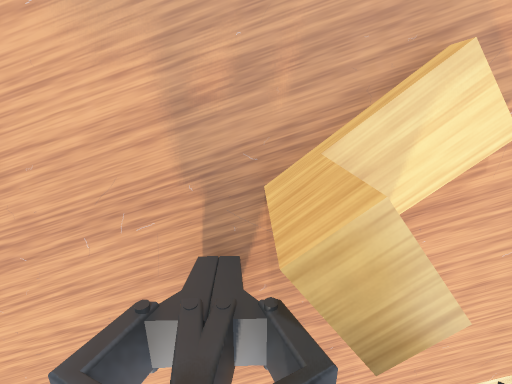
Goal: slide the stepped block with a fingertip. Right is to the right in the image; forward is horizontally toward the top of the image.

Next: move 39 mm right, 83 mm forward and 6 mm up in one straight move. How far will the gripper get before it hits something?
About 7 mm

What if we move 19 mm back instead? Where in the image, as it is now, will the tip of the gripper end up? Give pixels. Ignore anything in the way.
[221, 309]

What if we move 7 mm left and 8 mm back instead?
[205, 290]
